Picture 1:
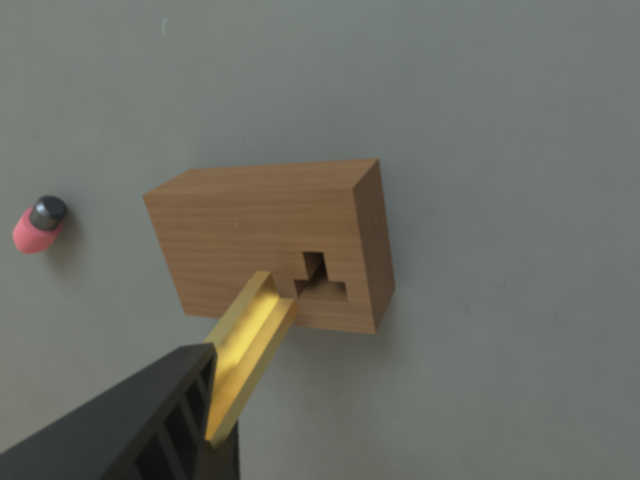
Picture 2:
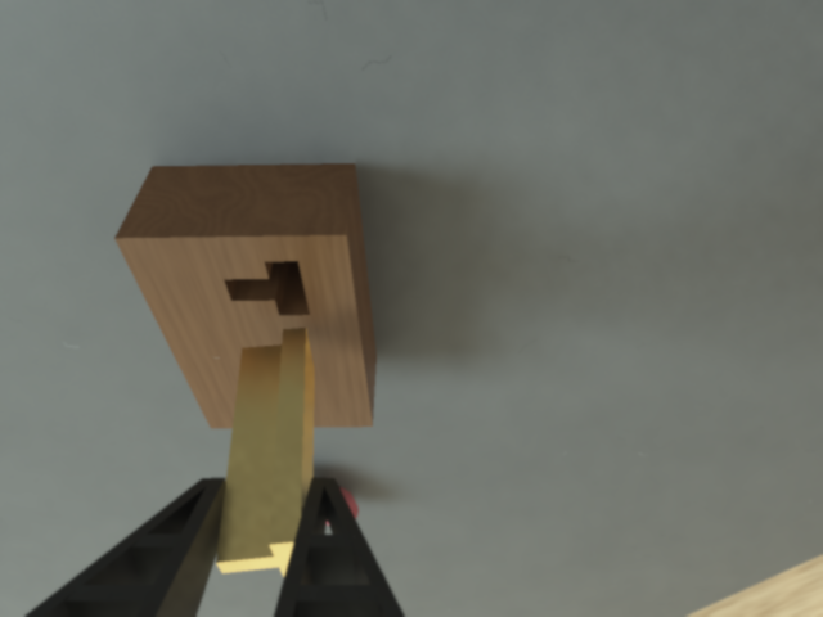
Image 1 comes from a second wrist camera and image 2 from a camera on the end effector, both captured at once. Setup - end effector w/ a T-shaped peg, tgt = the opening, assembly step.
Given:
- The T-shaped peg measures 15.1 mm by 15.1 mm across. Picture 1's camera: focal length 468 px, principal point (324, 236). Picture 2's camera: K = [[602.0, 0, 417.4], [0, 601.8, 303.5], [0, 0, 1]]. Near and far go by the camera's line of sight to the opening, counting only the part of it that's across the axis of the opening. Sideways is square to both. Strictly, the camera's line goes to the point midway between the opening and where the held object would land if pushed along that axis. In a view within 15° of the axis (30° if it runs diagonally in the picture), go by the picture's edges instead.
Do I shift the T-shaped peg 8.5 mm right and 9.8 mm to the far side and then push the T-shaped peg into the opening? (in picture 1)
Not yet. That move goes the wrong way. Swing the T-shaped peg's tail end 4.5° left and 4.1° to the near side, pivoting on its tip. Move the T-shaped peg 8.5 mm right and 9.8 mm to the near side. Then slide it straight in.
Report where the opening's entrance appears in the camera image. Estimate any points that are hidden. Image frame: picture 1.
(317, 276)
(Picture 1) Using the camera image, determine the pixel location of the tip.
(270, 291)
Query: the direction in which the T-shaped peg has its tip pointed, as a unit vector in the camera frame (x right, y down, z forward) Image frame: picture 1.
[0.34, -0.54, 0.77]
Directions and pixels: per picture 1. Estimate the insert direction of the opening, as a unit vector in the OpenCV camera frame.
[0.36, -0.45, 0.82]
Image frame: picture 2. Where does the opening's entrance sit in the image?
(266, 289)
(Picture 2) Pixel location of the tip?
(277, 351)
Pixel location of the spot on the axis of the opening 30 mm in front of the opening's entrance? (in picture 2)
(238, 402)
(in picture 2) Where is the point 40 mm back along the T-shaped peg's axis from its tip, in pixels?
(266, 518)
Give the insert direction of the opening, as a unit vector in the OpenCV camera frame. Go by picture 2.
[0.00, -0.73, 0.68]
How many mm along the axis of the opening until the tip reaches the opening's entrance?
7.4 mm
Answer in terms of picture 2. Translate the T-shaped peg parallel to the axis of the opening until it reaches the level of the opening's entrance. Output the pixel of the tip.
(282, 327)
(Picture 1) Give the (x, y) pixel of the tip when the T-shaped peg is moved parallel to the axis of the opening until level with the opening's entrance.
(281, 278)
